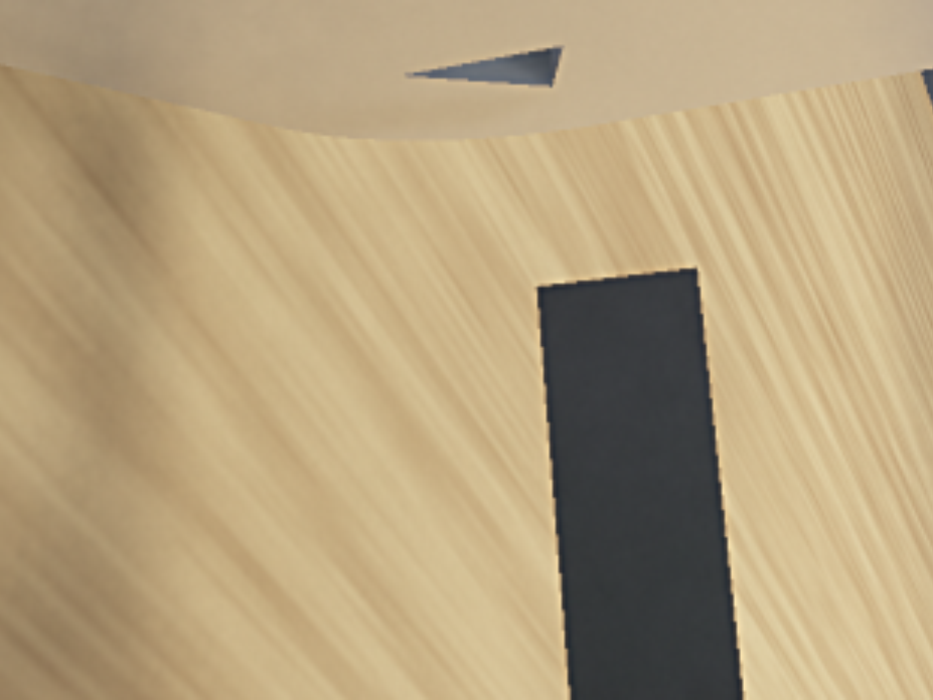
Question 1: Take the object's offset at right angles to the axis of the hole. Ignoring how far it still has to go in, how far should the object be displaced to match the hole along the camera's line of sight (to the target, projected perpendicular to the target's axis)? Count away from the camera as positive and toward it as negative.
-8.4 mm
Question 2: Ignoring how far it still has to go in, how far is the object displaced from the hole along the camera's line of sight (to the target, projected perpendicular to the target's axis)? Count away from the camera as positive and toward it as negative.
+8.4 mm
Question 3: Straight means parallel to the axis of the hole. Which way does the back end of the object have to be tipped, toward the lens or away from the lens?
Away from the lens
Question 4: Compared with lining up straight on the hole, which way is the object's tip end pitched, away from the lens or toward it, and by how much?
Away from the lens, 2°
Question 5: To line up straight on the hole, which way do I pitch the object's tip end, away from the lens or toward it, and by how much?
Toward the lens, 2°
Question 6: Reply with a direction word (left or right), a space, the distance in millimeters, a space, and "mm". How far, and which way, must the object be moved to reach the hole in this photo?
left 5.2 mm
